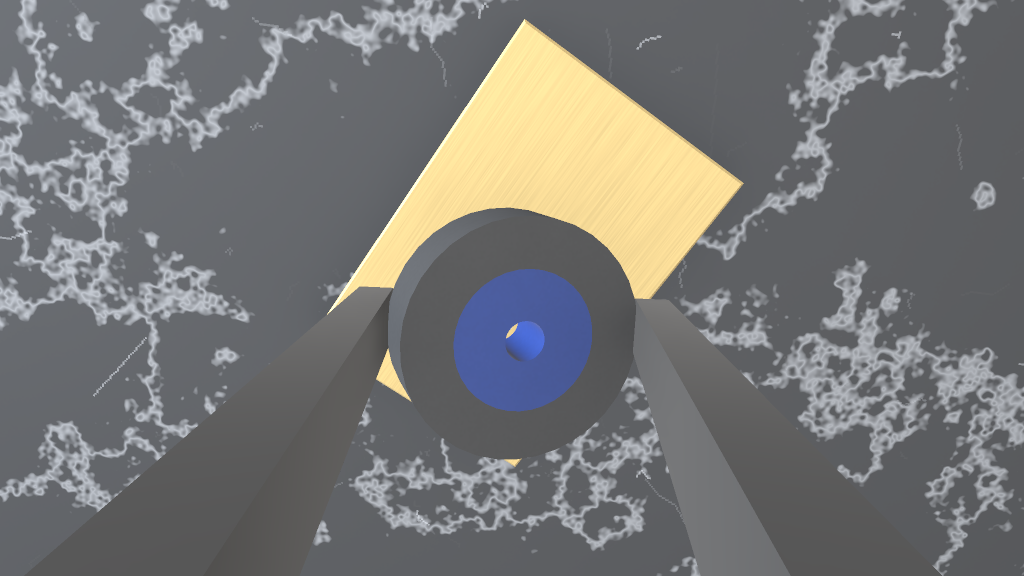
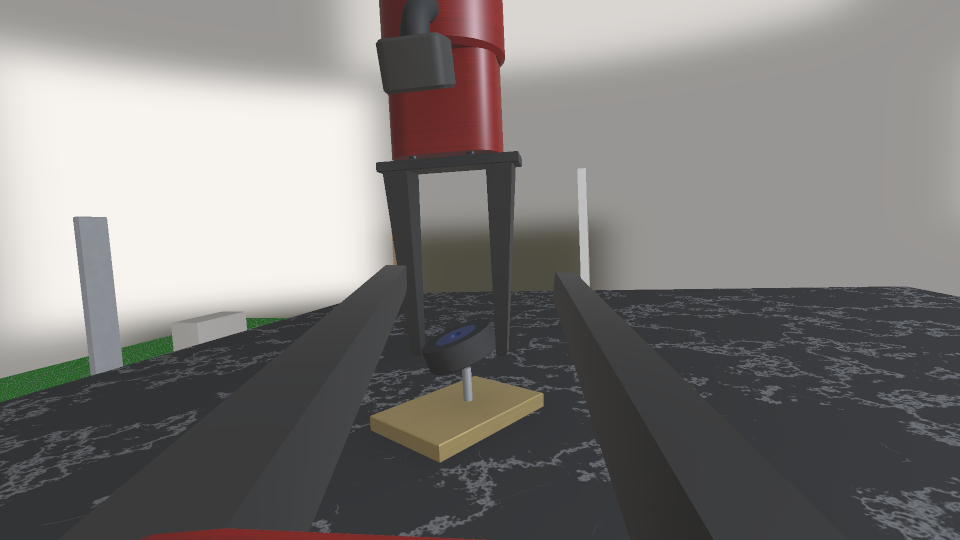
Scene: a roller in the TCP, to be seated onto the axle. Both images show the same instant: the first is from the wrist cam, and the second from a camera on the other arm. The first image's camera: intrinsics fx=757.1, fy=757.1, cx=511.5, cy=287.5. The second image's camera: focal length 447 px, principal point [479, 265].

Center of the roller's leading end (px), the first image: [500, 321]
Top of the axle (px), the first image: [500, 320]
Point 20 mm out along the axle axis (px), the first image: [497, 356]
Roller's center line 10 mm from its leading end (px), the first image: [516, 334]
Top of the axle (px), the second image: [466, 367]
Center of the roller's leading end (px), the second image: [464, 356]
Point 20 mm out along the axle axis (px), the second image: [464, 336]
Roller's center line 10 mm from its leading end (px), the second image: [458, 342]
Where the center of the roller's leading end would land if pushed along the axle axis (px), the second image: [465, 368]
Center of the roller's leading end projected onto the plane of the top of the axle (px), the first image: [501, 308]
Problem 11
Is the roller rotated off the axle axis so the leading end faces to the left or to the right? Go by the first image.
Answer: Left
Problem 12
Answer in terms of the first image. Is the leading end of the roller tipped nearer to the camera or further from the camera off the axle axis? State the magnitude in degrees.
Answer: 7° further
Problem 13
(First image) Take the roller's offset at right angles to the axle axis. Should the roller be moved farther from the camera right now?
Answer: Yes
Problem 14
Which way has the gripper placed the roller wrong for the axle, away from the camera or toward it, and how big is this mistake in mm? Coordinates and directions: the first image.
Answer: Toward the camera, 2.7 mm.
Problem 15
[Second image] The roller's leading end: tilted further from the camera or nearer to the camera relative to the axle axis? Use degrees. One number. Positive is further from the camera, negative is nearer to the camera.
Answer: 2
